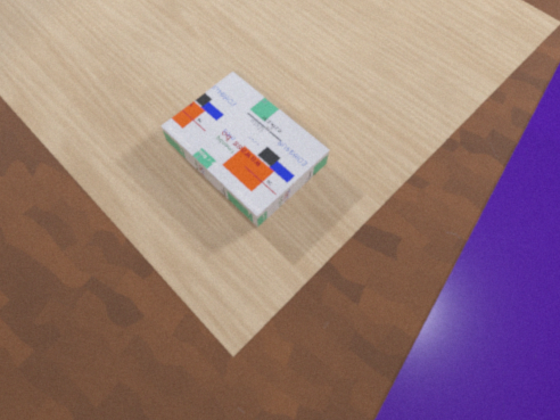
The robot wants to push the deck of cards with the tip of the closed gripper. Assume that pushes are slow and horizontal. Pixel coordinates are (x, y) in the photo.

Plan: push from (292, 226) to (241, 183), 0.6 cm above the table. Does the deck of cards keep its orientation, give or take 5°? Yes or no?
No
